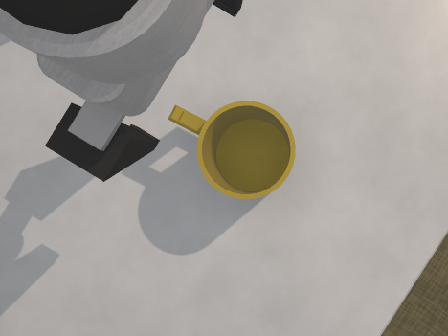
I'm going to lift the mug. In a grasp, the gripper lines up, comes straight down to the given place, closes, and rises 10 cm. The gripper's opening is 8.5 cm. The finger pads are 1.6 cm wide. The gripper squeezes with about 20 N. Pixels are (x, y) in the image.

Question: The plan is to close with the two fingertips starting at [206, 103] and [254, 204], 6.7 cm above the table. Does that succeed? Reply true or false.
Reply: true
